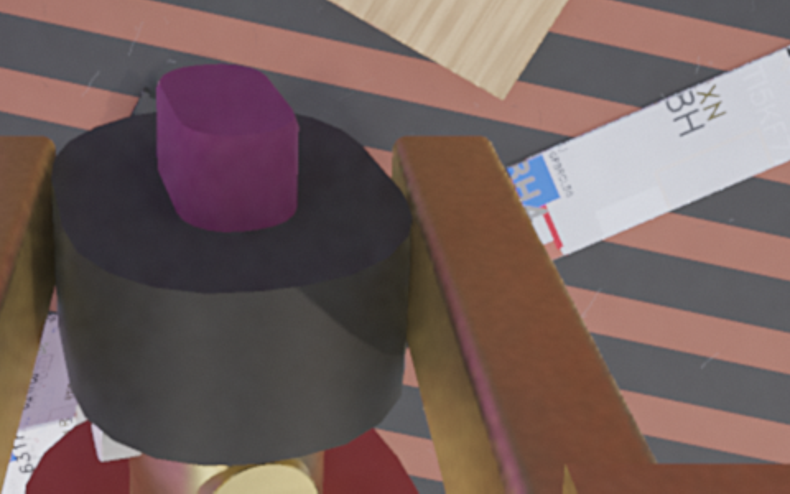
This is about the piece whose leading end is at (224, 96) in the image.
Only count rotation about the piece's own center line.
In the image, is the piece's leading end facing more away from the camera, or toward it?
toward
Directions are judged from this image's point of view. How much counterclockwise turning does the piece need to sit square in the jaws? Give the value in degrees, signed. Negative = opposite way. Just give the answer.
-14
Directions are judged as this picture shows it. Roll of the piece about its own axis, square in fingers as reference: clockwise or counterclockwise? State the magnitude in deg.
14° counterclockwise
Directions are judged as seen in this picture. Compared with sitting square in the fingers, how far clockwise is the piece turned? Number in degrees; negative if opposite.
-14
